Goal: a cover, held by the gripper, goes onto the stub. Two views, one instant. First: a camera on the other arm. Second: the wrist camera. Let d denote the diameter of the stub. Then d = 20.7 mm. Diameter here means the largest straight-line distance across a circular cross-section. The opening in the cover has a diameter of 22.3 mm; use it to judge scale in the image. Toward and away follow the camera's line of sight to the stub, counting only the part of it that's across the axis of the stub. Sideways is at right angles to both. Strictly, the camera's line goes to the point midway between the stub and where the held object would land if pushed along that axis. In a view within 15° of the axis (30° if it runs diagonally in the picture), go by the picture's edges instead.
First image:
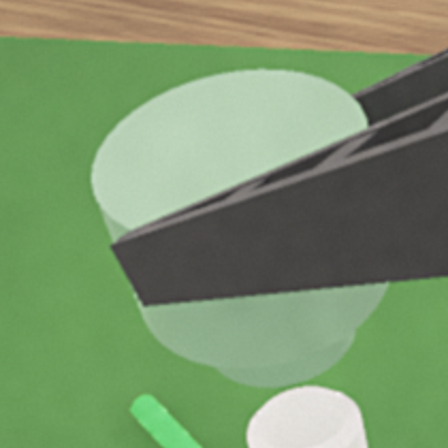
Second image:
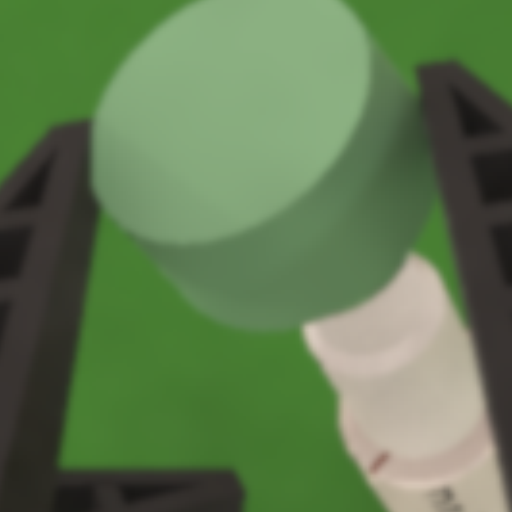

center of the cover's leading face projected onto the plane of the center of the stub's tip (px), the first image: (304, 416)
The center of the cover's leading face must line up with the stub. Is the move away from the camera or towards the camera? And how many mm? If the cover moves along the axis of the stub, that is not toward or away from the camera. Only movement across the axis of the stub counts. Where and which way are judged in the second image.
0 mm
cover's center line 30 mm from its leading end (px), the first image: (231, 156)
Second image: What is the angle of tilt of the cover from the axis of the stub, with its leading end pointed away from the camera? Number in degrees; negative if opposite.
+1
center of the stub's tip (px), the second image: (369, 302)
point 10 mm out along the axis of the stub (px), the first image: (289, 371)
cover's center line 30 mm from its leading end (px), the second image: (228, 108)
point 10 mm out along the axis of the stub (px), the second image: (347, 263)
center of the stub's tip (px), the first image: (301, 417)
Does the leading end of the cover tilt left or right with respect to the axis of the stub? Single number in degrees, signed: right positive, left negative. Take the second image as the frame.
+7
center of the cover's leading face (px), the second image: (333, 233)
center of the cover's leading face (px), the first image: (281, 332)
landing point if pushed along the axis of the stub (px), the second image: (372, 303)
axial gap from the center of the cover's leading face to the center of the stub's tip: 17 mm
